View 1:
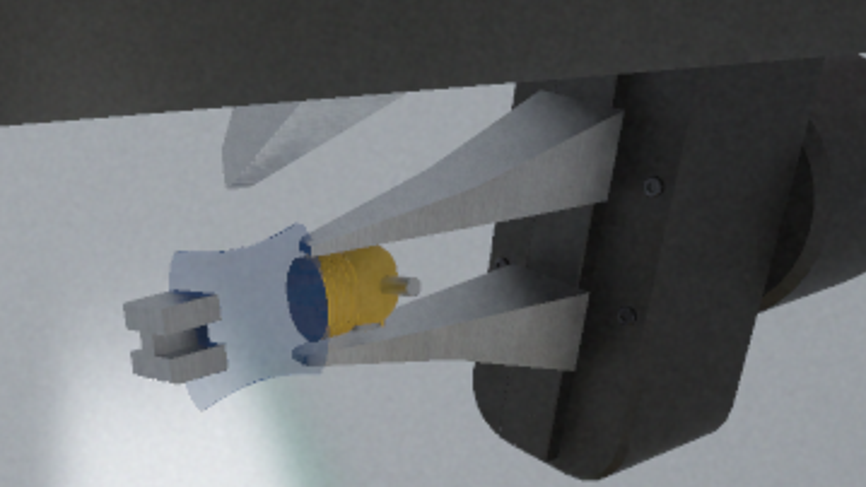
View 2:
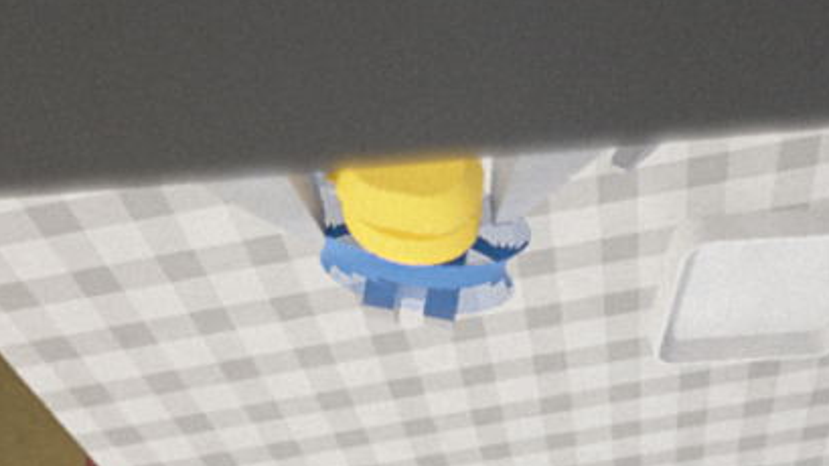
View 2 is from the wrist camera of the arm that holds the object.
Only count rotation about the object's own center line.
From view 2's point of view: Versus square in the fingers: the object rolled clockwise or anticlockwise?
clockwise
